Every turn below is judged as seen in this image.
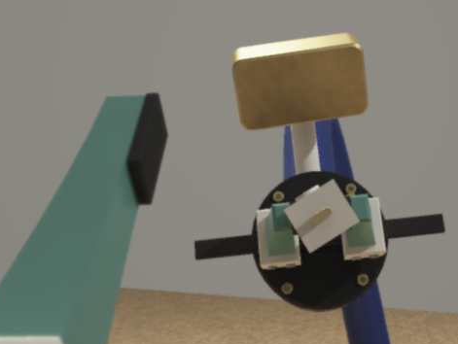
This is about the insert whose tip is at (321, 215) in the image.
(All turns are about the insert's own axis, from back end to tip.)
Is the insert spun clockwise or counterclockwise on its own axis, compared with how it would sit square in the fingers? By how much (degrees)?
Counterclockwise, 25.7 degrees
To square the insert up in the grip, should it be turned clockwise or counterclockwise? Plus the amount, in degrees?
Clockwise, 25.7 degrees
